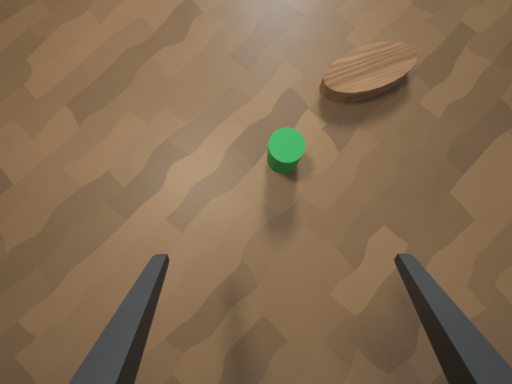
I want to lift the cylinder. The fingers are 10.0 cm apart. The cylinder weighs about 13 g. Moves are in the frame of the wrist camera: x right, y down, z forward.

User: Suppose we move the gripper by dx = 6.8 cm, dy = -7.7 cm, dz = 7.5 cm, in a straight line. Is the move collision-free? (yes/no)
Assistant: no
